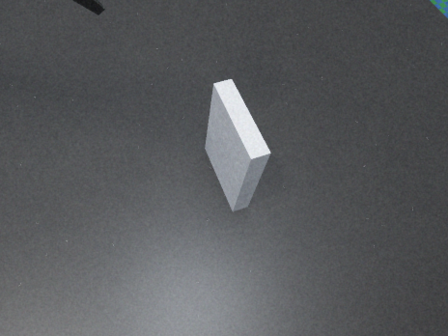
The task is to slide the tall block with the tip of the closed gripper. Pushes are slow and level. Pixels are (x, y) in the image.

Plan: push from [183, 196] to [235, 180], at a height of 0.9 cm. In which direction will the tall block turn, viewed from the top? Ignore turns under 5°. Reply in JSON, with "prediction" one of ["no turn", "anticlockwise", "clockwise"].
{"prediction": "anticlockwise"}
